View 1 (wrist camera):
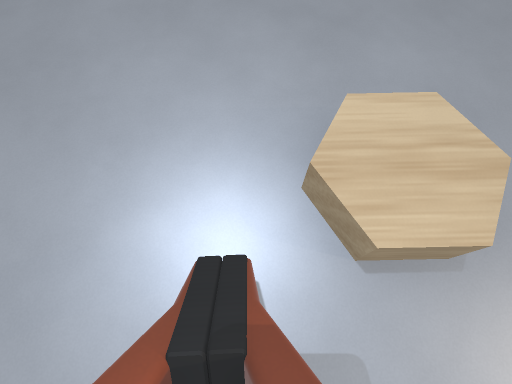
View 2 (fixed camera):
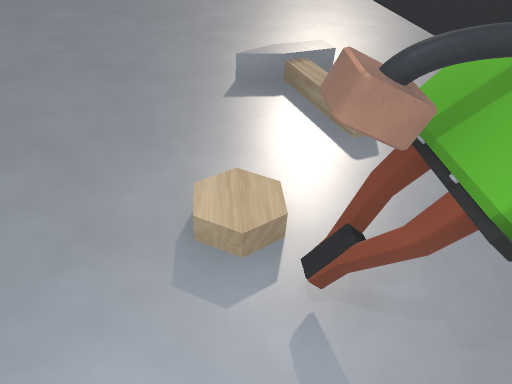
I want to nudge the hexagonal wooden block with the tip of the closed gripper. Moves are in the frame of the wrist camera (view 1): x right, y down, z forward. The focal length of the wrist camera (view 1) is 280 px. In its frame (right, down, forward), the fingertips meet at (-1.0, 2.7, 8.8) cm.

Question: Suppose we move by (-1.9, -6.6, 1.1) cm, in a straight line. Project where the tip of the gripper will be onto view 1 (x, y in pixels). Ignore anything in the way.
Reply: (173, 80)

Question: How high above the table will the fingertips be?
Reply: 3.4 cm

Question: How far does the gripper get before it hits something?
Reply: All the way

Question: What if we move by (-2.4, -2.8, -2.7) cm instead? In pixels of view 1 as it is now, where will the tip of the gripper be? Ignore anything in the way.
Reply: (100, 184)

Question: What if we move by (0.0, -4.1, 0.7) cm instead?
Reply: (226, 149)

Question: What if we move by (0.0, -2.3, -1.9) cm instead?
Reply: (215, 206)

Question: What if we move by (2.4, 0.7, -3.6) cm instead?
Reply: (328, 374)

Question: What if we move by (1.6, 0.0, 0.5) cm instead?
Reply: (272, 271)
